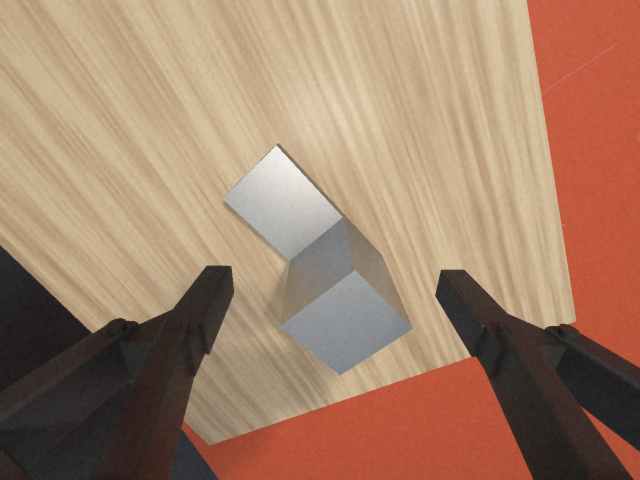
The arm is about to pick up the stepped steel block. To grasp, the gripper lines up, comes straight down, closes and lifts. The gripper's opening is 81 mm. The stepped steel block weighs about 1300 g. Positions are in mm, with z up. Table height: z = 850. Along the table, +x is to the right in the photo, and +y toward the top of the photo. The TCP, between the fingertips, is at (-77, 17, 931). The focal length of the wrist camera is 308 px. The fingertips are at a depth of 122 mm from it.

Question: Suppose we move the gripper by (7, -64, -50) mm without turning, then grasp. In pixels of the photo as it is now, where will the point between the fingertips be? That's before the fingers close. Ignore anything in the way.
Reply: (340, 324)

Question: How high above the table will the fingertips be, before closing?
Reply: 32 mm

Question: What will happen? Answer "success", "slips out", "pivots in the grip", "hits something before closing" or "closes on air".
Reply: slips out

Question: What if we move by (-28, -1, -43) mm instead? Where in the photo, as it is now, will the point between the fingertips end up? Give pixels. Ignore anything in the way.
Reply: (277, 237)

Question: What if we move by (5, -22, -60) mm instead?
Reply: (336, 257)

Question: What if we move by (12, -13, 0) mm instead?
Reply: (363, 308)

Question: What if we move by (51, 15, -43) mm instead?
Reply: (432, 208)

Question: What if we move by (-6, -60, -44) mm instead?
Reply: (319, 325)

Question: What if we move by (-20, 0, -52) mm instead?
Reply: (293, 229)

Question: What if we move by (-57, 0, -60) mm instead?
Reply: (228, 224)
